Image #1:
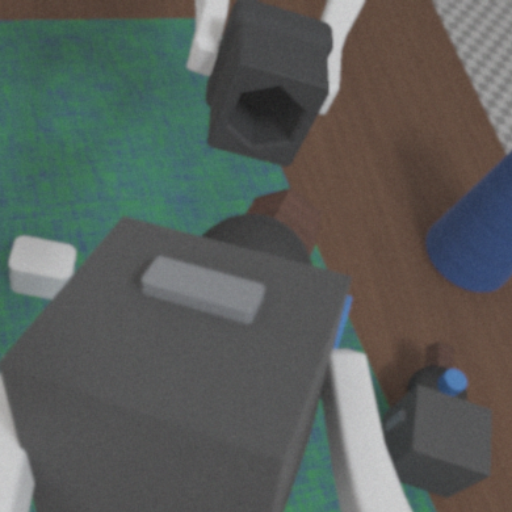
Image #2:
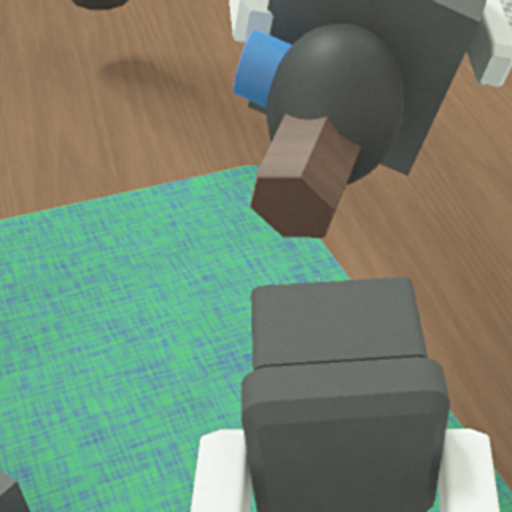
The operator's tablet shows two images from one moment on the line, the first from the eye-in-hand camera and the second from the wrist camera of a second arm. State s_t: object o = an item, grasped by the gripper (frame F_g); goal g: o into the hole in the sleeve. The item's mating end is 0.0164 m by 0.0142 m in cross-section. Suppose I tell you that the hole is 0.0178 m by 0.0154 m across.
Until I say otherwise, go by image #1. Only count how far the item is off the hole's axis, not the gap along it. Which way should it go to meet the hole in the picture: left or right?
Left

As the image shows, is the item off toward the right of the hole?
Yes

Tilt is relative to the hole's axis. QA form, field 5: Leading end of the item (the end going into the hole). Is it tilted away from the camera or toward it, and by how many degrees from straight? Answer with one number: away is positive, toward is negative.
15.3°

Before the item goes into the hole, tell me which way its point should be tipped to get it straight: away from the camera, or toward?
Toward

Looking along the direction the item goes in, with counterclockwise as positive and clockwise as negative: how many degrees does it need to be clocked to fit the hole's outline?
-16.3°

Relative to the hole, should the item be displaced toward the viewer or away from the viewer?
Toward the viewer

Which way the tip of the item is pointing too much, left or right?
It points too much to the right.

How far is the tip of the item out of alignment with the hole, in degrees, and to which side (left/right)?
16.7 degrees, right

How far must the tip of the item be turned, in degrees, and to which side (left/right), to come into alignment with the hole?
16.7 degrees, left
